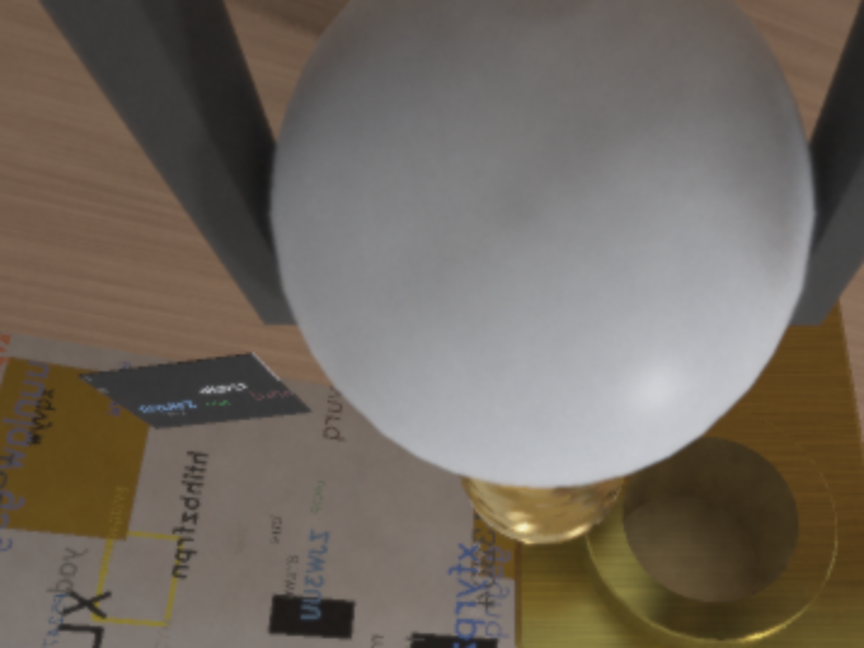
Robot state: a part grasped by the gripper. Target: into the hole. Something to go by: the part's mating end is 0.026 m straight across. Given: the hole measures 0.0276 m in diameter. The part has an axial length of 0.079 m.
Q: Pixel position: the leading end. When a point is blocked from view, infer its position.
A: [542, 469]

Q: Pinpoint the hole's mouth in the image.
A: [710, 515]

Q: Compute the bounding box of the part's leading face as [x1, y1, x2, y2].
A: [468, 403, 616, 539]

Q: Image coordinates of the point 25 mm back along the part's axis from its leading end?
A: [542, 391]

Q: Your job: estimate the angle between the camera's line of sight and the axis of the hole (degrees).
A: 23

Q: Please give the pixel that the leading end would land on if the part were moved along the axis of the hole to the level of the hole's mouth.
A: [542, 474]
